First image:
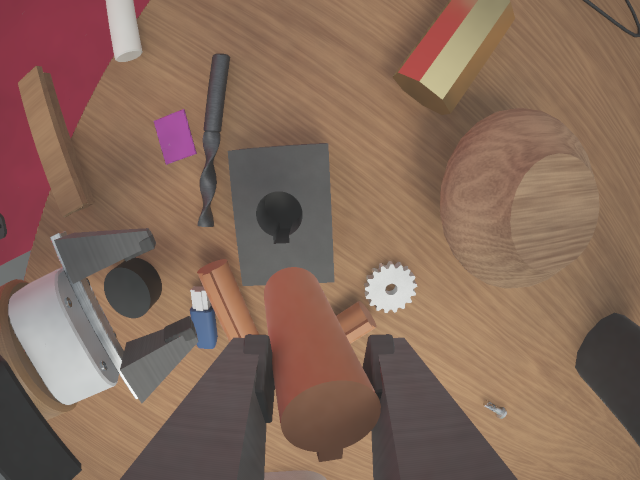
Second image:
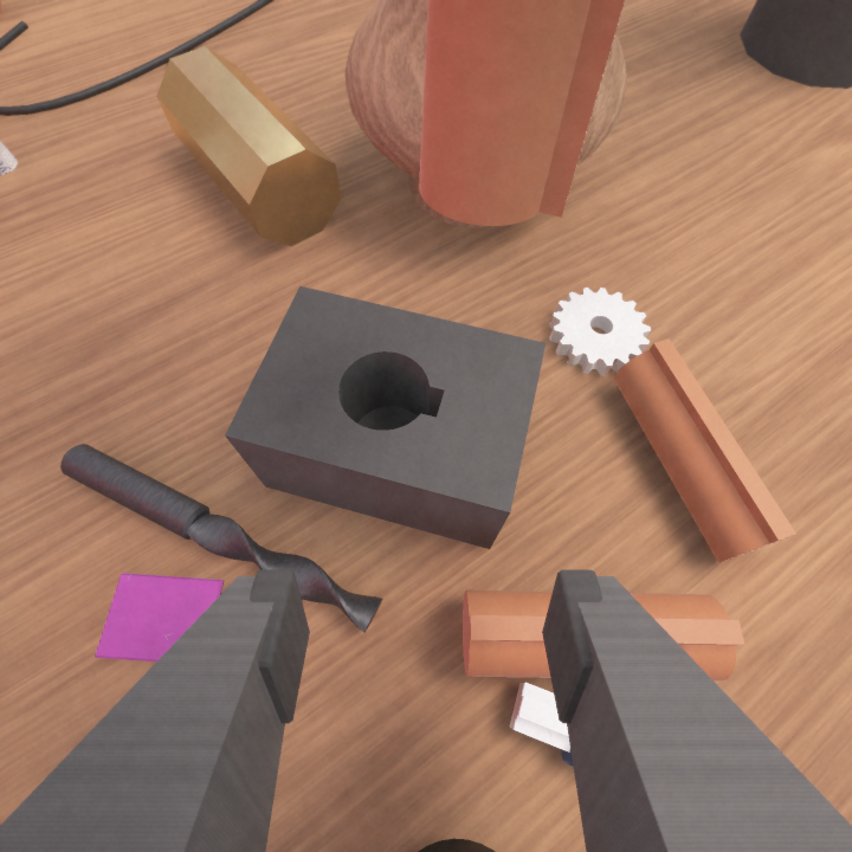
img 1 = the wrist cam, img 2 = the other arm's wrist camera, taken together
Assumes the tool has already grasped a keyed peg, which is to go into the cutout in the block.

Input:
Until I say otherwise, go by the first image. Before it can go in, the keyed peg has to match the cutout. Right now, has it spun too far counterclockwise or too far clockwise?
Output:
clockwise
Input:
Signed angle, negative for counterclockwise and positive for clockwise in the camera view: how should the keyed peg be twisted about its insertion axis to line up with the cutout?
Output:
-3°
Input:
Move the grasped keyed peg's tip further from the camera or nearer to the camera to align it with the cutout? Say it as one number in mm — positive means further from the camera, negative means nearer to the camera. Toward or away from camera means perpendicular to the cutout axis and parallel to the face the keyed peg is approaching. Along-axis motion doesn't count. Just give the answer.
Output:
-13
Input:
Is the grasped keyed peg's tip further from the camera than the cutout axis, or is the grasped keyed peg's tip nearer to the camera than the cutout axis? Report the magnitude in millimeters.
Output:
Further, 13 mm
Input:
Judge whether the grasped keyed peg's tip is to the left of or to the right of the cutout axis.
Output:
Right
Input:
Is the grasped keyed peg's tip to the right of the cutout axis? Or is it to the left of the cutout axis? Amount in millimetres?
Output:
Right, 16 mm
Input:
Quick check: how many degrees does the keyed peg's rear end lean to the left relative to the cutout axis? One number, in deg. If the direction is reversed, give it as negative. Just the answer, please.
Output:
-10
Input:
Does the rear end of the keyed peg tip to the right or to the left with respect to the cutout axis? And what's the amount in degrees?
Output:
Right, 10°
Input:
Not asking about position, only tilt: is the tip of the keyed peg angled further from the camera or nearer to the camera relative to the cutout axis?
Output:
Further
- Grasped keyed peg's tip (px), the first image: (292, 294)
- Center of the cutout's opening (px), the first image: (279, 214)
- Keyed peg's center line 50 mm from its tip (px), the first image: (316, 372)
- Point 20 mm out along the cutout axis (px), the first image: (274, 223)
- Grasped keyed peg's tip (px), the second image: (481, 190)
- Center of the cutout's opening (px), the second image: (384, 389)
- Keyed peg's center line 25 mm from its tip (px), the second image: (508, 10)
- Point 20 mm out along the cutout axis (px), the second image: (379, 347)
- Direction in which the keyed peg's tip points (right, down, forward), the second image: [-0.06, 0.60, 0.80]
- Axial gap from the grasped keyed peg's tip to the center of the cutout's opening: 60 mm
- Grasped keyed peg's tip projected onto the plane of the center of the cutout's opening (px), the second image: (457, 375)
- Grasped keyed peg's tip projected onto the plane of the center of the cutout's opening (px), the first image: (300, 246)
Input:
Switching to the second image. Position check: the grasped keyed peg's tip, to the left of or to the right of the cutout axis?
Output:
Right
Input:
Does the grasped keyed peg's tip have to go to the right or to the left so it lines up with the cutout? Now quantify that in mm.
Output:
Left, 20 mm
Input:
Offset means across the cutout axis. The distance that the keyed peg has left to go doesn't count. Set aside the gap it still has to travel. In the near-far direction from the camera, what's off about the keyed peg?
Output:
It's too far from the camera.
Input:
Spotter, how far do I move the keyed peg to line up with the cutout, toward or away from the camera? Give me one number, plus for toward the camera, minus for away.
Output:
+5 mm
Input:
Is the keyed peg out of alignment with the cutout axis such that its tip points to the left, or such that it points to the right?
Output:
Left
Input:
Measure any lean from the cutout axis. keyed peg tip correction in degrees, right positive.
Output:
2
